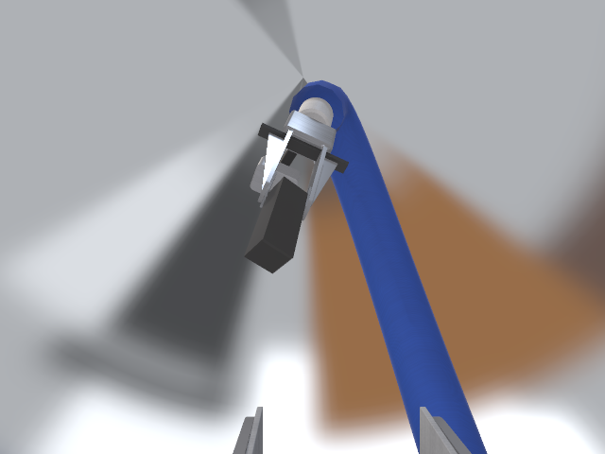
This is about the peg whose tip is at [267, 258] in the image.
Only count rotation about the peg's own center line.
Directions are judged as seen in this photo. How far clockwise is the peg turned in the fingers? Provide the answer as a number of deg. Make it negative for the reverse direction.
+16

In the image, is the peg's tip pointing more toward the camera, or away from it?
toward

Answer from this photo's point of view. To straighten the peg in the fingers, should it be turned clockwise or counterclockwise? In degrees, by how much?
16 deg counterclockwise
